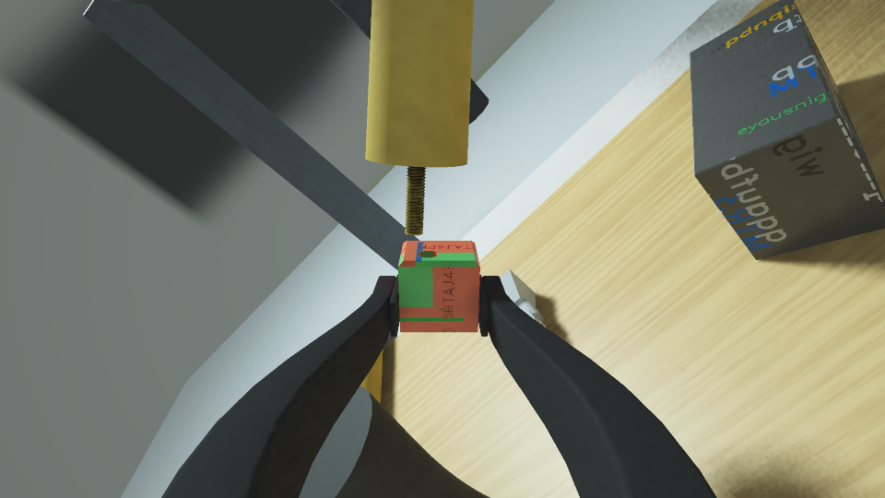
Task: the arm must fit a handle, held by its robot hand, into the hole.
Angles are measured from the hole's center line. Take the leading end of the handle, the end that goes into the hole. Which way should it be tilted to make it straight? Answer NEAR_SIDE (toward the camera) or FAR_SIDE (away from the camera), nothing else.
FAR_SIDE
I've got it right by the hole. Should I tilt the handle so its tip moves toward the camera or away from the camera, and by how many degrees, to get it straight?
Tip away from the camera, 3°
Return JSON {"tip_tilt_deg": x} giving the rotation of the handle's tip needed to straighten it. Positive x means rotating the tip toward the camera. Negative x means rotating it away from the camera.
{"tip_tilt_deg": -3}
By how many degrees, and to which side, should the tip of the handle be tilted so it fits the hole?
3° to the right
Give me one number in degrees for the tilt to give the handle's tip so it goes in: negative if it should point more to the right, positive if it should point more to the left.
-3°
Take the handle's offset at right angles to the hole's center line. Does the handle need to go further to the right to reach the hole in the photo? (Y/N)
Y
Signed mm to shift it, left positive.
-4.5 mm
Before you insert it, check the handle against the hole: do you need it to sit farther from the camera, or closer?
Farther
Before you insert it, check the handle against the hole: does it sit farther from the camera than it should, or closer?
Closer
